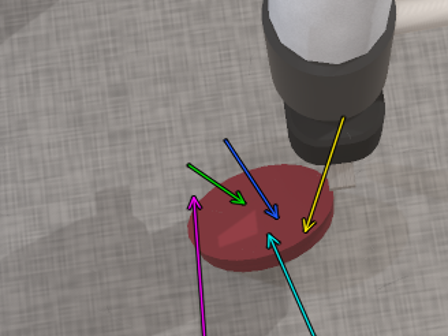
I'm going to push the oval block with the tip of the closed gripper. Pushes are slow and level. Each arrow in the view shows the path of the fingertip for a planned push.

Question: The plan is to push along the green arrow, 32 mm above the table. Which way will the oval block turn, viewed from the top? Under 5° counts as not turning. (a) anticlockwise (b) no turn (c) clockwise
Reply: b
